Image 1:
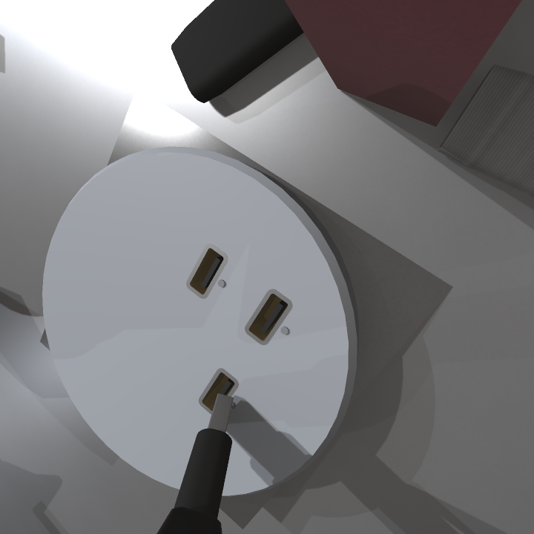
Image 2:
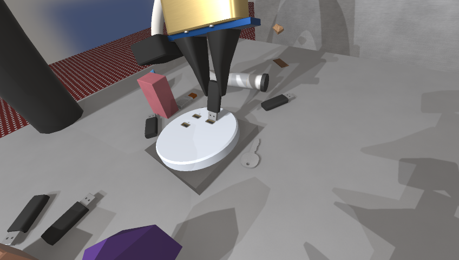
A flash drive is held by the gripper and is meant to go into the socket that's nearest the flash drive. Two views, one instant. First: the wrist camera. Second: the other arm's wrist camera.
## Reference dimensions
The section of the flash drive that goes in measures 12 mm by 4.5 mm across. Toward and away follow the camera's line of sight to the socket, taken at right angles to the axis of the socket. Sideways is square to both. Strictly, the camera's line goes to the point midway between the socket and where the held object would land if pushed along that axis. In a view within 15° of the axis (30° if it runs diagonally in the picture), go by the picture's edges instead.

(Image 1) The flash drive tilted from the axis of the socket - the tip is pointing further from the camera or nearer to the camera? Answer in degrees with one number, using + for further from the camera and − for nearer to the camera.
-6

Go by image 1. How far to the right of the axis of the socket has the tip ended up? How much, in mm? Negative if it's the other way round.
3.7

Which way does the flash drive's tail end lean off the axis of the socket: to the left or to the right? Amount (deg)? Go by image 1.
Right, 21 degrees

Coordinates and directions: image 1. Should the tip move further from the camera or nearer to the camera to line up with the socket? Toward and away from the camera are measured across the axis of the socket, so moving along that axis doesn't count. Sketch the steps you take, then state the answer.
Image 1: tip at (221, 409), socket at (218, 392)
Image 2: tip at (212, 119), socket at (210, 121)
Let g be the gap along the axis, d the offset away from image 1's camera, and s the offset to the right in image 1
s ≈ 3.7 mm
In image 1 it looks 2.4 mm out along the axis: 0.66 g + 0.75 d - 0.02 s = 2.4
In image 2 it looks 1.8 mm out along the axis: 0.83 g - 0.49 d + 0.27 s = 1.8
Solving: g = 1.9 mm, d = 1.6 mm
=> Nearer

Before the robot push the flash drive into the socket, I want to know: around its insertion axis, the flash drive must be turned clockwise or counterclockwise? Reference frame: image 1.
Clockwise

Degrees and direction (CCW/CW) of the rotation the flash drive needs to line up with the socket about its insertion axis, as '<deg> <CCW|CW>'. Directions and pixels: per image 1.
13 CW

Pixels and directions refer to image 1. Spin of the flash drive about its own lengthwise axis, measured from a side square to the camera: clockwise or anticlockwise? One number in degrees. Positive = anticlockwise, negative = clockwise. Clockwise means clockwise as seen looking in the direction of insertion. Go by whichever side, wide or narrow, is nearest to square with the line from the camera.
-2

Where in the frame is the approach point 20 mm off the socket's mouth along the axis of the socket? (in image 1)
(176, 439)

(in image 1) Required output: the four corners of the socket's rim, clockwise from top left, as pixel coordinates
(221, 371), (235, 383), (214, 413), (201, 401)

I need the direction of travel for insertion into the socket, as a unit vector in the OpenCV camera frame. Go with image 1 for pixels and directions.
[0.32, -0.14, 0.94]

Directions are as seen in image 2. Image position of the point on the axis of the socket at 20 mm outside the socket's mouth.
(205, 108)

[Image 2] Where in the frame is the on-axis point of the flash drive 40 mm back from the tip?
(215, 89)

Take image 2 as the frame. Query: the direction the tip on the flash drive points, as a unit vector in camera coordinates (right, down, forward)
[-0.11, 0.87, 0.48]

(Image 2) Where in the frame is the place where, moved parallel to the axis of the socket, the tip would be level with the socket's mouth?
(213, 120)

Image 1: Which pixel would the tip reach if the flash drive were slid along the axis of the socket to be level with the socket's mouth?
(224, 405)

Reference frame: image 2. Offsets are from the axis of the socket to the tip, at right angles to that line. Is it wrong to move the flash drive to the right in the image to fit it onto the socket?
Yes

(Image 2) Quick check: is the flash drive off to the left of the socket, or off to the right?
It's off to the right.
